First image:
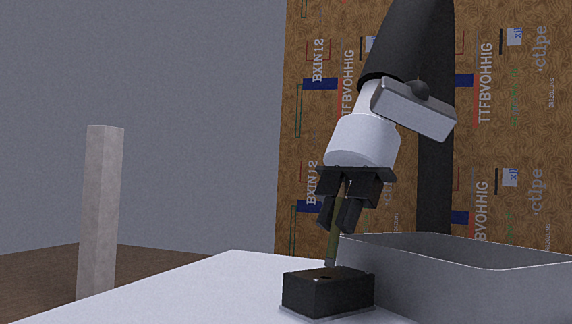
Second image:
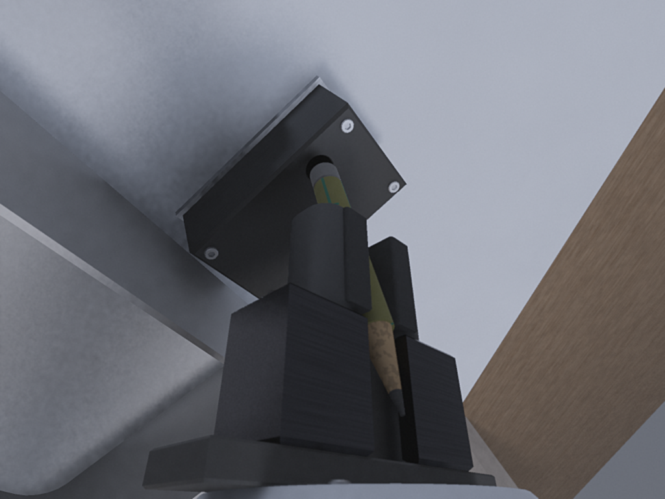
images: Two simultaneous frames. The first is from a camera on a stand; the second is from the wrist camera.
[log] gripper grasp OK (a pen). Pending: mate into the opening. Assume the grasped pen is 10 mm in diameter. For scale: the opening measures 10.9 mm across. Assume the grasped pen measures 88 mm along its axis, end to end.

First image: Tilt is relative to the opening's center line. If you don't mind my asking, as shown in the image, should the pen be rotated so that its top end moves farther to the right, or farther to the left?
Its top end should move 7.2° farther to the left.
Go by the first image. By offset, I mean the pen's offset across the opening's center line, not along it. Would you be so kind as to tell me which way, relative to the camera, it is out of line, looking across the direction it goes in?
Toward the camera
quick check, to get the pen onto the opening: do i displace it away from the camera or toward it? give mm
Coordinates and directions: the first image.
away from the camera, 2.9 mm
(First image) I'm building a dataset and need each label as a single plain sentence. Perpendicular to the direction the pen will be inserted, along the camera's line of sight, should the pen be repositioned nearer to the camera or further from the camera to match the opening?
It should be repositioned further from the camera.
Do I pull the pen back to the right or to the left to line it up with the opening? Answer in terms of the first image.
left
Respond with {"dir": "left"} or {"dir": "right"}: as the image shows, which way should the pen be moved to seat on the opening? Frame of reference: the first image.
{"dir": "left"}
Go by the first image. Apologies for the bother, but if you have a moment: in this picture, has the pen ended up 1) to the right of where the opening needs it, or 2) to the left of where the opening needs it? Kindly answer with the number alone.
1
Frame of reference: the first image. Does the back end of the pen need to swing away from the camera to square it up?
No
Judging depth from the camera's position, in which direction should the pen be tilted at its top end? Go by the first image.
Toward the camera's position
